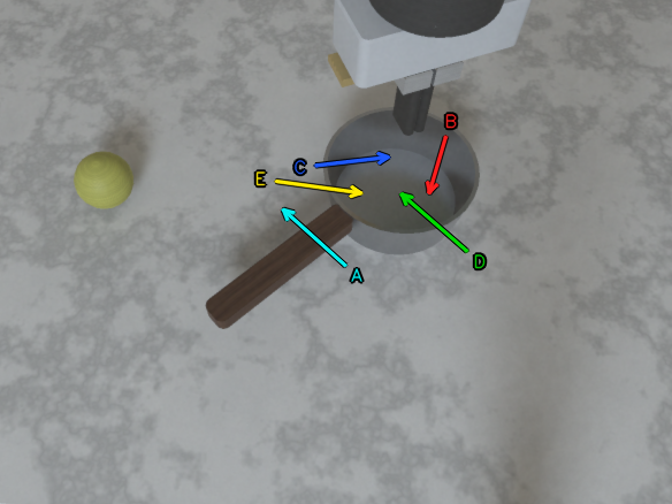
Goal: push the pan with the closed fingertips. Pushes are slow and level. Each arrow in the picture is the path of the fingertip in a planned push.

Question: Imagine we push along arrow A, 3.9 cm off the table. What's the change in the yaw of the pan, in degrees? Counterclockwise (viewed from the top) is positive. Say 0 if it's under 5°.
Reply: -32
